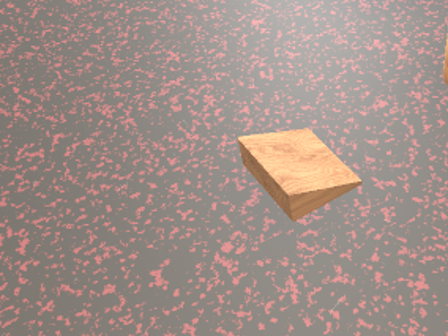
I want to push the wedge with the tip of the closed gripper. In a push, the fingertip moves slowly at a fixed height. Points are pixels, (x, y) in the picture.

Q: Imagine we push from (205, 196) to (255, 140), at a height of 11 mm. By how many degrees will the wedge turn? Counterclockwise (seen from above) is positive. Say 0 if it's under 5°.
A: -28
